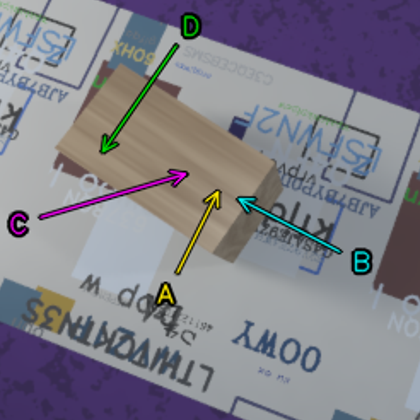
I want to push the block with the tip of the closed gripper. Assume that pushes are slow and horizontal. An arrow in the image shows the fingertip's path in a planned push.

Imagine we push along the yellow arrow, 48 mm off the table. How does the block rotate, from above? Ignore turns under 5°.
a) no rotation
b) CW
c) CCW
c
